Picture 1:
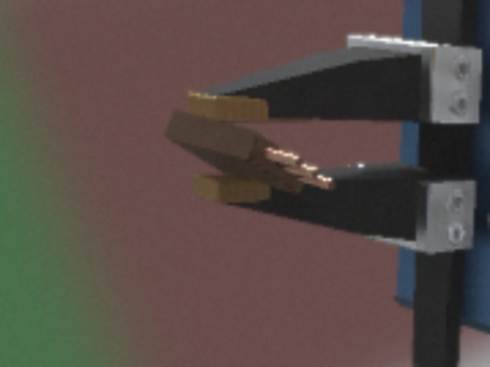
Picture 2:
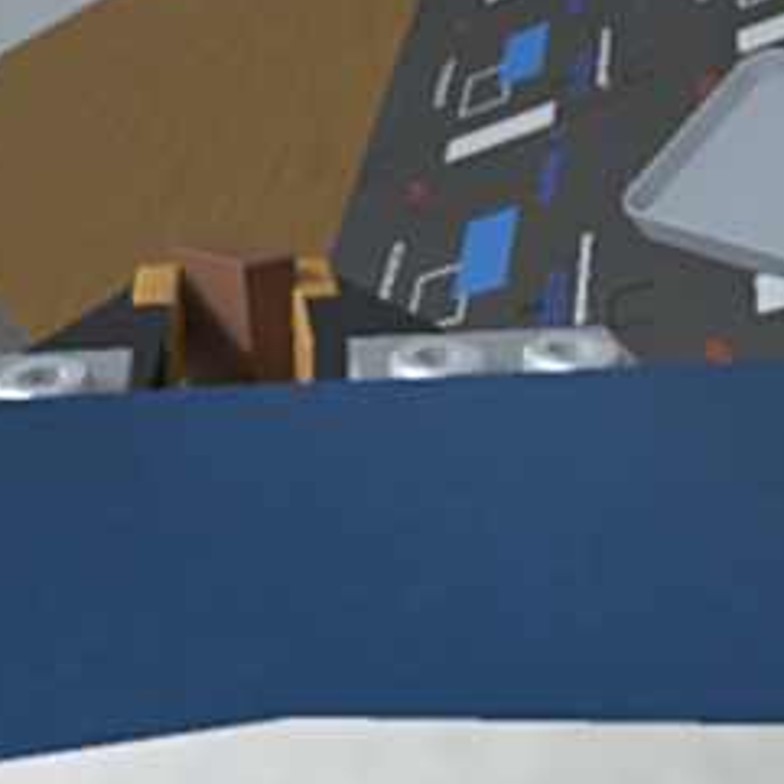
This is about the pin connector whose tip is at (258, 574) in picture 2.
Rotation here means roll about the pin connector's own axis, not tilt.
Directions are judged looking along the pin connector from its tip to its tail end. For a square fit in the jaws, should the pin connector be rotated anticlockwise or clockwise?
anticlockwise
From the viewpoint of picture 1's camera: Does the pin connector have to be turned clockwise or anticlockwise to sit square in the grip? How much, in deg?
anticlockwise, 29°
